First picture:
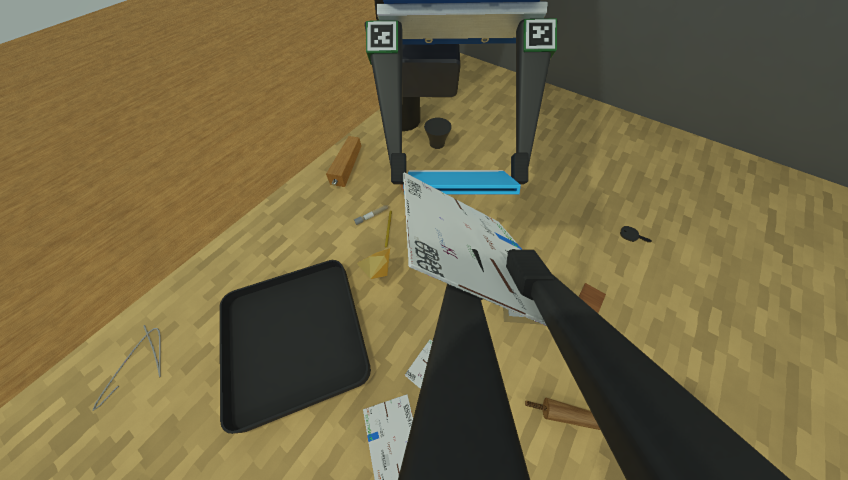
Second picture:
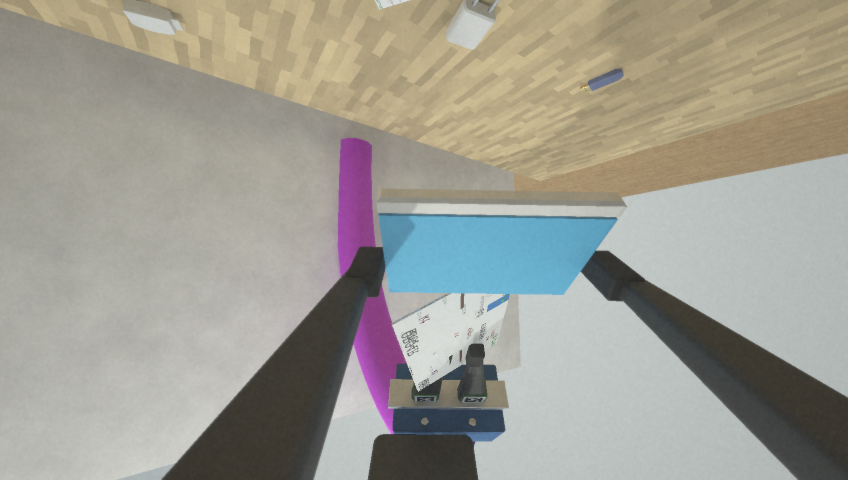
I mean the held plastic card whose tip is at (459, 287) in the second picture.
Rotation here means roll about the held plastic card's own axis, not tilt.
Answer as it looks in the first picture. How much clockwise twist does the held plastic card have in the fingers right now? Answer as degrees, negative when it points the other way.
+29

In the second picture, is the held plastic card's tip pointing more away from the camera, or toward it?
Toward

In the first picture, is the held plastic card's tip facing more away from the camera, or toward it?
Away

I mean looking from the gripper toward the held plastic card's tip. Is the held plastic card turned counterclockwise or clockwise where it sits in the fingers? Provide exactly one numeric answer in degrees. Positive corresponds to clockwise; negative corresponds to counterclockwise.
+29
